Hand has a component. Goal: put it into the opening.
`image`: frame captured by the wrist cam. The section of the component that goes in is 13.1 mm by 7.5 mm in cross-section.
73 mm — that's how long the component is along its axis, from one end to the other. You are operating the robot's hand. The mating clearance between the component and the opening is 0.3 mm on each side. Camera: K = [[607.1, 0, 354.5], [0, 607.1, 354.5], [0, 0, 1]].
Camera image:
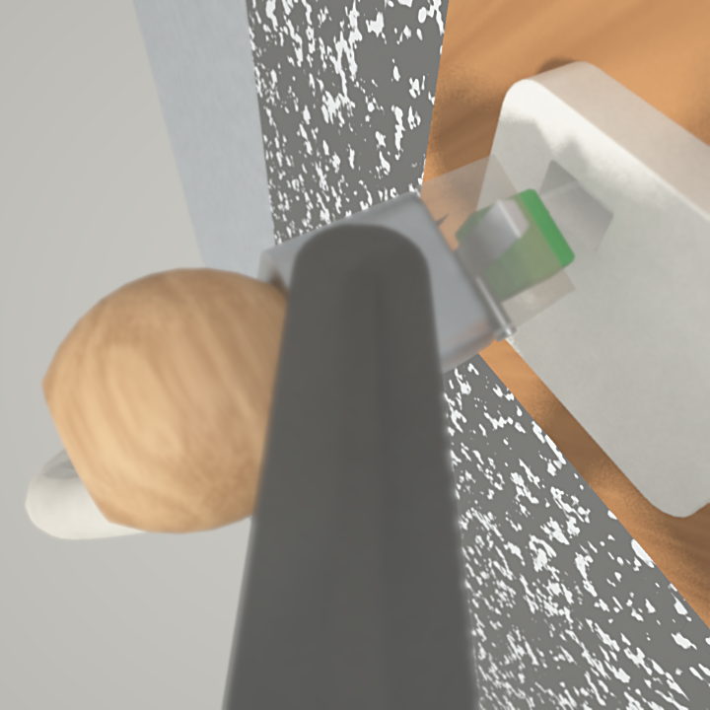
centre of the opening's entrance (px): [573, 205]
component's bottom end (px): [543, 232]
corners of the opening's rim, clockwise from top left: [551, 157], [615, 212], [595, 253], [536, 199]
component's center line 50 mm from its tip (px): [251, 369]
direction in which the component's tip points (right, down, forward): [0.86, -0.42, 0.30]
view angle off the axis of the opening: 49 deg
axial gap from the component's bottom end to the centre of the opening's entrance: 0.0040 m
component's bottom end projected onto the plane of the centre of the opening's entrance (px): [562, 224]
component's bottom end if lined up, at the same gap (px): [553, 214]

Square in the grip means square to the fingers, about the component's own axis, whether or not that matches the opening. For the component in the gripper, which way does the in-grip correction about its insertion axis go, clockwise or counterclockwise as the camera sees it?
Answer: counterclockwise

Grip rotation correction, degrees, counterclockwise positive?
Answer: +22°

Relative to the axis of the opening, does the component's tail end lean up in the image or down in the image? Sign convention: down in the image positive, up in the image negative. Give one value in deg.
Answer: 1

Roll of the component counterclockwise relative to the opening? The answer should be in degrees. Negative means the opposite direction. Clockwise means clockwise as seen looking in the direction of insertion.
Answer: -22

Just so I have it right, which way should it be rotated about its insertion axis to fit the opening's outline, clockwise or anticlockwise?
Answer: Anticlockwise

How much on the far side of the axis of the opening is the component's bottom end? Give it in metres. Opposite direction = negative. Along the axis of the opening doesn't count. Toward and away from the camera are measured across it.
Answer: 0.0038

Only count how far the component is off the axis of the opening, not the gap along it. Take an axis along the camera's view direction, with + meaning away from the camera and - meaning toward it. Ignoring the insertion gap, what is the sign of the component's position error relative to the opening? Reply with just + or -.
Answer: +

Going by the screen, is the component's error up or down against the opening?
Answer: The error is down on the screen.

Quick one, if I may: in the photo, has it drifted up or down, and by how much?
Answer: Down, 2.0 mm

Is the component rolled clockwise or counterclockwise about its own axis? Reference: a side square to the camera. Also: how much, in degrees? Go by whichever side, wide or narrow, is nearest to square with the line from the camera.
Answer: counterclockwise, 11 deg
